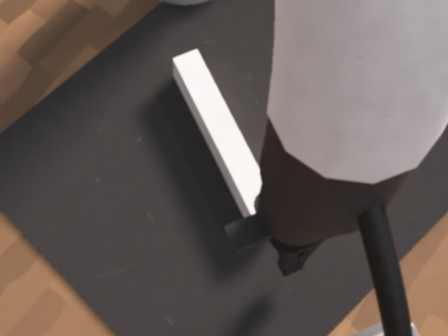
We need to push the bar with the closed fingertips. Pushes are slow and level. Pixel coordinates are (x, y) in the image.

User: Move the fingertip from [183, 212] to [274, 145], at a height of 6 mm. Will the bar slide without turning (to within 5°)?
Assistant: No
